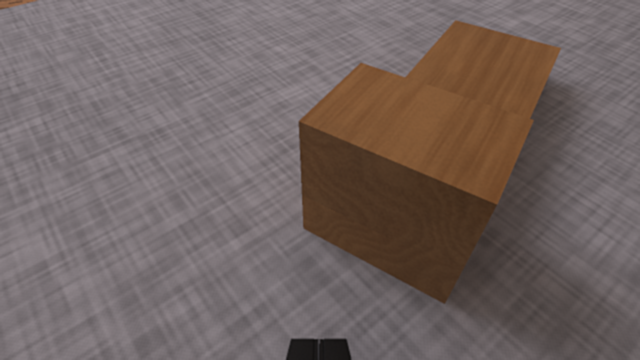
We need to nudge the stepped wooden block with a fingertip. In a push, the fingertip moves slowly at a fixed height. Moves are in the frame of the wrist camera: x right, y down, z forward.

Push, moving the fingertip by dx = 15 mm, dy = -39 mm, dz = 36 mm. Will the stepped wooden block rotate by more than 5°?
Yes
